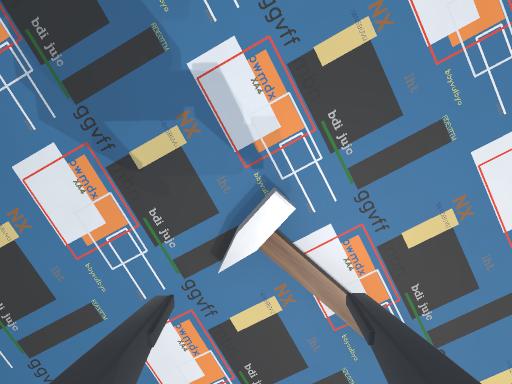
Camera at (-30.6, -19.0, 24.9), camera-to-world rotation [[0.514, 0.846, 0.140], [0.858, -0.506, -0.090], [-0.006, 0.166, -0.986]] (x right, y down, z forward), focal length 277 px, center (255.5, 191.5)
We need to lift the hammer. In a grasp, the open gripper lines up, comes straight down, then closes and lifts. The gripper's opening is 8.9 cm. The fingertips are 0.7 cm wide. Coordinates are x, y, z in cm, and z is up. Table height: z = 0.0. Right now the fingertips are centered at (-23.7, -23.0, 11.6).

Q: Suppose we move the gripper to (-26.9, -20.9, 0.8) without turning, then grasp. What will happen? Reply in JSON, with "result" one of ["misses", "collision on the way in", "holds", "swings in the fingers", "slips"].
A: {"result": "slips"}

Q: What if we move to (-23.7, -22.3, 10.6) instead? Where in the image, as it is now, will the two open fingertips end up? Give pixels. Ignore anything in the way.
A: (189, 284) and (350, 282)

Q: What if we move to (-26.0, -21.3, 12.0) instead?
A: (174, 253) and (356, 250)

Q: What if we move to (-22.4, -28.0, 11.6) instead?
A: (111, 362) and (275, 360)

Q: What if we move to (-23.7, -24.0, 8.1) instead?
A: (177, 277) and (314, 276)

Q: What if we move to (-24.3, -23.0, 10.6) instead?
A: (174, 281) and (334, 279)

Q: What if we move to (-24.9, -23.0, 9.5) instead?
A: (174, 264) and (324, 262)

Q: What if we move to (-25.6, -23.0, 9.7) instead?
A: (166, 255) and (319, 253)

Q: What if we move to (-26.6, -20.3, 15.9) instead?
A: (155, 265) and (412, 262)
